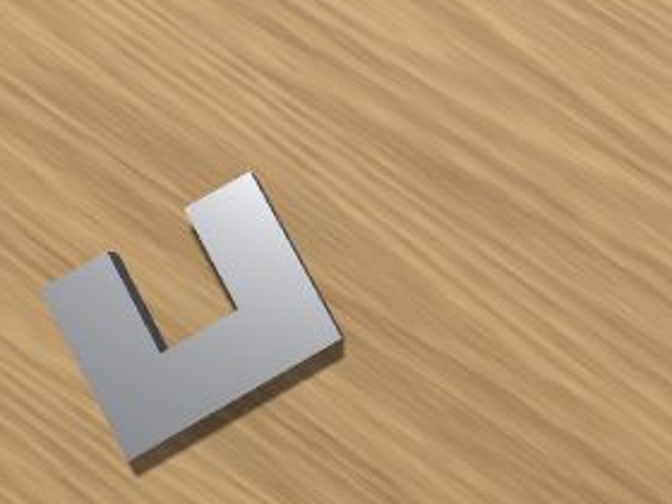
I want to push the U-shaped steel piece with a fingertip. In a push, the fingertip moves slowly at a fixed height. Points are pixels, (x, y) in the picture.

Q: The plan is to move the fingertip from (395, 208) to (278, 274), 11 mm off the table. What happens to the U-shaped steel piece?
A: It slides along with almost no turn.
